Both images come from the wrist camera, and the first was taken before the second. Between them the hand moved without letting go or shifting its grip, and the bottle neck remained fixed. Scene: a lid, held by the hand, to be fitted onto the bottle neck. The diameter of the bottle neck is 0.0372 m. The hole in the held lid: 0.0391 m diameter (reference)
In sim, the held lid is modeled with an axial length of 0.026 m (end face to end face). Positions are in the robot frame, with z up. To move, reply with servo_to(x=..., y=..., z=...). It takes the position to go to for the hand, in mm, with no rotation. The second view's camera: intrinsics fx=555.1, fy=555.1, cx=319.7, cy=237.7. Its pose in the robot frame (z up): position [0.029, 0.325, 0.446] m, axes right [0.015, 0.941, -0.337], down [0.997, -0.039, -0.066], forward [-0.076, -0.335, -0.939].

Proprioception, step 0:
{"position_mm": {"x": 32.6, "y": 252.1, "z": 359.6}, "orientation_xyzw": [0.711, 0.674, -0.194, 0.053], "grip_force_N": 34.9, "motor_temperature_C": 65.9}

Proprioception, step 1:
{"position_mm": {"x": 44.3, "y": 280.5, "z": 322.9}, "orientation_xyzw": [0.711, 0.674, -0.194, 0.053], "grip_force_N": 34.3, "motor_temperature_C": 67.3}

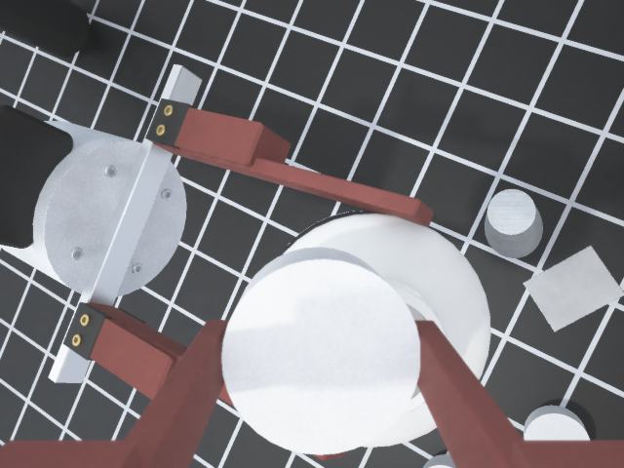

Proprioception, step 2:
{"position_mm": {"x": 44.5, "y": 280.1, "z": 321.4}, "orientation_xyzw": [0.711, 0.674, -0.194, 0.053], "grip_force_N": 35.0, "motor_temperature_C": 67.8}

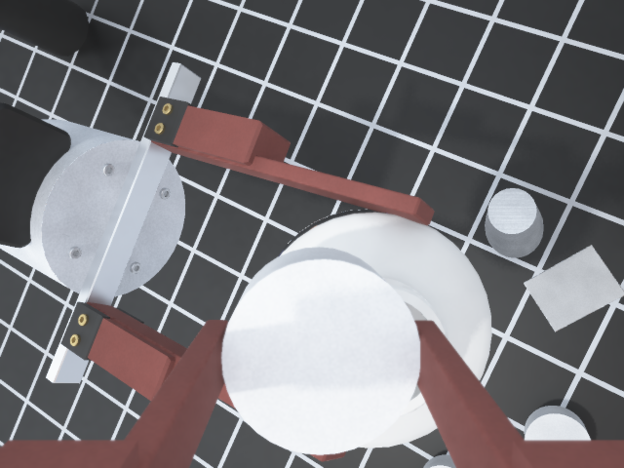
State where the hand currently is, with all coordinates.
{"x": 44.5, "y": 280.1, "z": 321.4}
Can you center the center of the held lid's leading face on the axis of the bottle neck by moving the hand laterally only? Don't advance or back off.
servo_to(x=52.1, y=295.5, z=314.4)
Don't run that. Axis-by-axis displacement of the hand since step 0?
{"x": 11.9, "y": 28.0, "z": -38.2}
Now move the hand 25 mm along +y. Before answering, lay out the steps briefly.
Now at {"x": 44.5, "y": 280.1, "z": 321.4}
Move by {"x": 0.0, "y": 25.0, "z": 0.0}
x: 44.5 + 0.0 = 44.5
y: 280.1 + 25.0 = 305.1
z: 321.4 + 0.0 = 321.4
So: servo_to(x=44.5, y=305.1, z=321.4)
